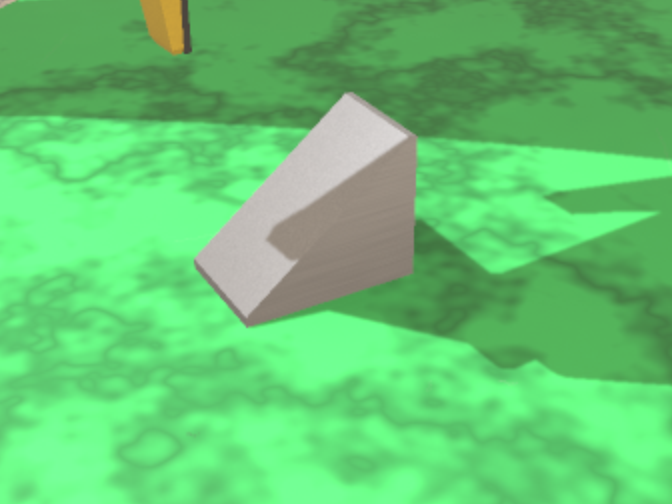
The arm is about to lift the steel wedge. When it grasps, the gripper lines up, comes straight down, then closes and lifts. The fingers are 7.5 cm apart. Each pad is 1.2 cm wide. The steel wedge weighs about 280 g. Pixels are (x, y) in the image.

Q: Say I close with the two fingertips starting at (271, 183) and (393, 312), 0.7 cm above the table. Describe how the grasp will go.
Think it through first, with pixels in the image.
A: Way in: clear.
The fingers overlap it by 2.7 cm from their tips.
Width at the pads: 3.2 cm
Once gripped, the pads press on it head-on.
Weight: about 280 g
Center of mass: (325, 218), 0.0 cm horizontally from the middle of where it's gripped
The pads can hold that.
Answer: It's held firmly, and lifts cleanly.
